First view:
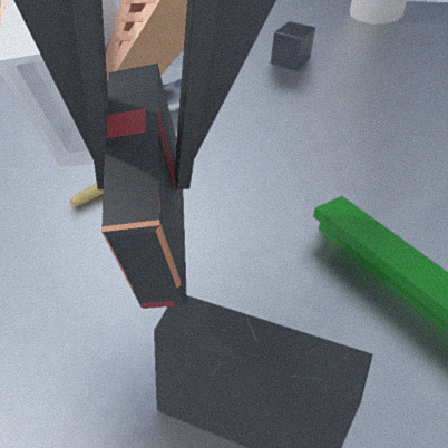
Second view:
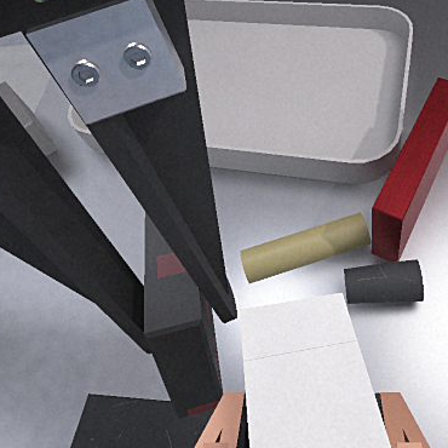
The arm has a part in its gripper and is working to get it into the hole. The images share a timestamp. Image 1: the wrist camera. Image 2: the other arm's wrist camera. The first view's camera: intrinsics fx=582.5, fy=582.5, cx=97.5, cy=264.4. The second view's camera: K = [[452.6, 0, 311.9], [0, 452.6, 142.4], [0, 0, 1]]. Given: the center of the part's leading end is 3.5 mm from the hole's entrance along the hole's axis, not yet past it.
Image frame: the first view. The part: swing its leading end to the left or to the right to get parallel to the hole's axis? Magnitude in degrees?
right, 4°
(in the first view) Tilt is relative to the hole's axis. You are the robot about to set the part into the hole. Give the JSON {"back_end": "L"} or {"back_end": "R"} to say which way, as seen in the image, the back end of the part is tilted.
{"back_end": "R"}
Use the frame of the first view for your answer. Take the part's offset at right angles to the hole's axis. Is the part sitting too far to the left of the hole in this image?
No
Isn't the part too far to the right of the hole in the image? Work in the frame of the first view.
Yes
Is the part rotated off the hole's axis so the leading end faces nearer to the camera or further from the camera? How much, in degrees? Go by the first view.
further, 5°
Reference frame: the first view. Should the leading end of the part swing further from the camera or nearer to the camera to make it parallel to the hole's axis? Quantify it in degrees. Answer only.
nearer, 5°
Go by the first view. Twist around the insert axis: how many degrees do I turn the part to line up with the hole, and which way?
2°, counterclockwise
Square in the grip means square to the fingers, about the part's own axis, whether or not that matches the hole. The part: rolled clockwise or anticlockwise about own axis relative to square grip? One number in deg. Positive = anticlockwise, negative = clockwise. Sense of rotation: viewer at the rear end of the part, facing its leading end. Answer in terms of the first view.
12
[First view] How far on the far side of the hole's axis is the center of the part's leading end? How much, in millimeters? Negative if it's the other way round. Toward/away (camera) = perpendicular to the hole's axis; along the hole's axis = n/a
-8.5
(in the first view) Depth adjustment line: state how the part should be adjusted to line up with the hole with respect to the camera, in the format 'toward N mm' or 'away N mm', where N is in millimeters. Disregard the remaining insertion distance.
away 8.5 mm
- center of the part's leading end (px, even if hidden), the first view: (148, 118)
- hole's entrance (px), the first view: (64, 116)
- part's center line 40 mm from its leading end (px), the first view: (148, 245)
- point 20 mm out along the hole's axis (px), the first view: (54, 175)
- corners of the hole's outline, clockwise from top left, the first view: (13, 71), (61, 63), (107, 154), (67, 158)
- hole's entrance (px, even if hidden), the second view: (294, 367)
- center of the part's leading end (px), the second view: (188, 375)
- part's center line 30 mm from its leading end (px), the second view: (181, 277)
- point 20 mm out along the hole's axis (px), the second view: (282, 300)
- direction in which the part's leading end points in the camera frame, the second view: [0.28, 0.55, -0.79]
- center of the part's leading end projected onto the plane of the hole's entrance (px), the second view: (188, 390)
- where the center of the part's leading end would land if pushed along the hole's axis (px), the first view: (149, 108)
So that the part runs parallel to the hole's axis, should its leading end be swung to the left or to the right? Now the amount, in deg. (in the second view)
left, 5°
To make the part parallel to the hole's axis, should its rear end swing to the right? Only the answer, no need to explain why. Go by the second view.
yes
